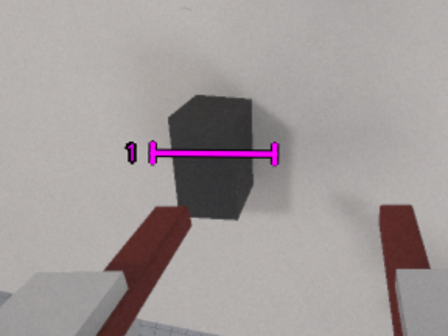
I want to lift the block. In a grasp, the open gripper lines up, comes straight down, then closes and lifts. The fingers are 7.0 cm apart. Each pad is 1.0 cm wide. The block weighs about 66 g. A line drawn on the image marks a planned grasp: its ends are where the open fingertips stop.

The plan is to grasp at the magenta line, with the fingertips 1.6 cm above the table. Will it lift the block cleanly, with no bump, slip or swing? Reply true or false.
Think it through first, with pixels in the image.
Open fingertips: [152, 152] and [274, 154]
Way in: clear.
The fingers overlap it by 2.3 cm from their tips.
Width at the pads: 3.2 cm
Once gripped, the pads press on it head-on.
Weight: about 66 g
Center of mass: [216, 156], 0.1 cm horizontally from the middle of where it's gripped
The pads can hold that.
Answer: true
